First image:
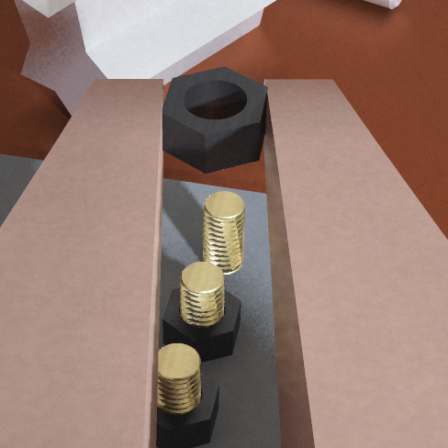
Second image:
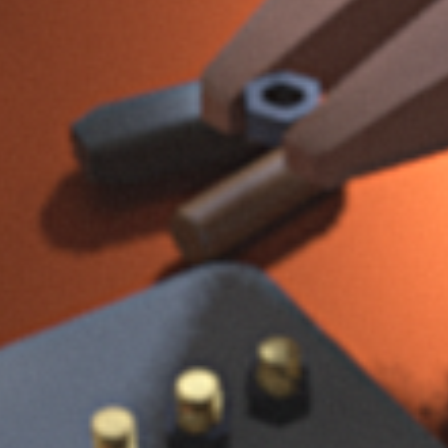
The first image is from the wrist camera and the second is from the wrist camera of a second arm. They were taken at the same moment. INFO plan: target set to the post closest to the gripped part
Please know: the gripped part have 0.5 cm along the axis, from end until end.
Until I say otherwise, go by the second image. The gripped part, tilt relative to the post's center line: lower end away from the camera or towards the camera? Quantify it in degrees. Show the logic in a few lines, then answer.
Lower end at [280, 126]
10 mm back along its center line: [285, 64]
If it were straight, that would be at [283, 63]
The difference has a component of 0.3 px towards the camera
At about 4.32 px/mm, that's 0.3 / 4.32 = 0.1 mm
Its back end leans asin(0.1 / 10) = 1° that way, so its lower end points away from the camera
Answer: Away, 1°

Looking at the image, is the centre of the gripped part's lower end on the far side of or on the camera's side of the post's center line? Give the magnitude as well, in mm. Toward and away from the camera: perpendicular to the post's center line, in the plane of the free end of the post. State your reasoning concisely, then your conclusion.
The second image: lower end at [280, 126], post at [280, 349]
The first image: lower end at [215, 139], post at [176, 360]
Let g be the gap along the axis, d the offset away from the second image's camera, and s the offset to the right in the second image
s ≈ -1.4 mm
In the second image it looks 30.1 mm out along the axis: 0.74 g + 0.68 d = 30.1
In the first image it looks 21.5 mm out along the axis: 0.64 g - 0.59 d - 0.49 s = 21.5
Solving: g = 36.6 mm, d = 4.4 mm
Answer: Far side, 4.4 mm

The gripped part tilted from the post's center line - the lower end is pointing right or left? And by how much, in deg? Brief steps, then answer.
Lower end at [280, 126]
10 mm back along its center line: [285, 64]
If it were straight, that would be at [283, 63]
The difference has a component of 2.0 px right
At about 7.62 px/mm, that's 2.0 / 7.62 = 0.3 mm
Its back end leans asin(0.3 / 10) = 2° that way, so its lower end points left
Answer: Left, 2°
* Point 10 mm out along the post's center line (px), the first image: [176, 303]
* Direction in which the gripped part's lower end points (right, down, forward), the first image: [0.00, 0.78, 0.62]
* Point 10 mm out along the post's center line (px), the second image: [282, 298]
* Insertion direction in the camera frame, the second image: [0.01, 0.69, 0.72]
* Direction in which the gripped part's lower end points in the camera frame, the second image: [-0.02, 0.68, 0.73]
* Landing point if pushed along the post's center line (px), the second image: [271, 328]
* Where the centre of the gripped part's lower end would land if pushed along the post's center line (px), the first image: [211, 377]

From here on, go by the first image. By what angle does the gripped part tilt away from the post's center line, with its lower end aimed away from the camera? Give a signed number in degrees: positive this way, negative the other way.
+1
